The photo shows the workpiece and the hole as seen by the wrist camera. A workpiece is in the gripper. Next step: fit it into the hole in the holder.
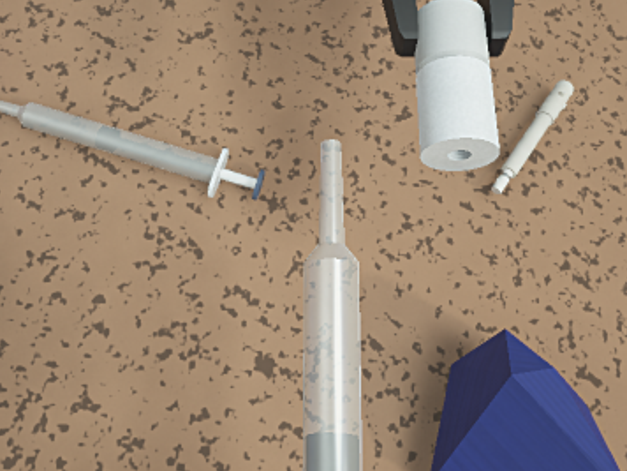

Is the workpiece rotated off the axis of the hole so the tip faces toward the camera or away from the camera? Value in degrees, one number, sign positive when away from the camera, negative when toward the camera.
-9
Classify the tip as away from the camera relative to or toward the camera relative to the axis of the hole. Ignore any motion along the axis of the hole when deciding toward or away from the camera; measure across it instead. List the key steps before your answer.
Tip at (330, 142), hole at (459, 155)
Gap along the axis ≈ 6.6 mm
Pushed straight in, it lands at (331, 110)
Its miss has a component of 50.3 px toward the camera
Scale that way ≈ 2.35 px/mm
Offset = 50.3 / 2.35 = 21.4 mm
So: toward
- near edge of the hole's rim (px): (460, 150)
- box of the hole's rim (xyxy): [447, 150, 471, 160]
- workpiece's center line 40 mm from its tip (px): (331, 380)
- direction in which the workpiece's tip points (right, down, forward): [0.01, -0.96, 0.28]
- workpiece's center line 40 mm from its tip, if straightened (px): (328, 379)
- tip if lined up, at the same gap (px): (462, 184)
